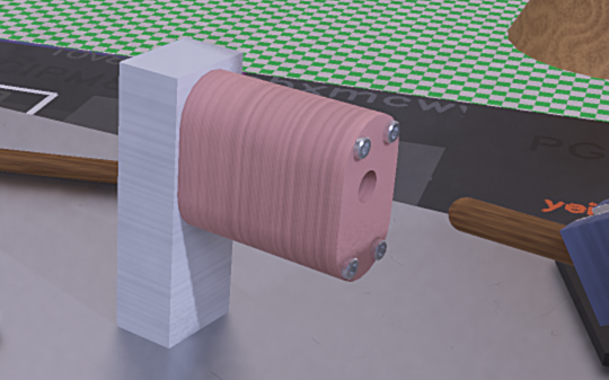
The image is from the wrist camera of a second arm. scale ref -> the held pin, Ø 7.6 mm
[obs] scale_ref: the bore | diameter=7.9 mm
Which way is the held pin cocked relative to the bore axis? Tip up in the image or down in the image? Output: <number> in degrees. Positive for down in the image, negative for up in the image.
1
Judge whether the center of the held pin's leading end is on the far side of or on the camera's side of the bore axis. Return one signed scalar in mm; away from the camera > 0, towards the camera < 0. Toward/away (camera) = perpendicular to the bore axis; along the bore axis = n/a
0
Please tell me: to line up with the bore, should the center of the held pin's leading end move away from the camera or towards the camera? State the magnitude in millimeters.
0 mm
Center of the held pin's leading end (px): [450, 210]
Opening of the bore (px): [367, 186]
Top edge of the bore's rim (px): [372, 170]
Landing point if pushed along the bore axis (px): [368, 184]
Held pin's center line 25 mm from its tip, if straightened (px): [559, 244]
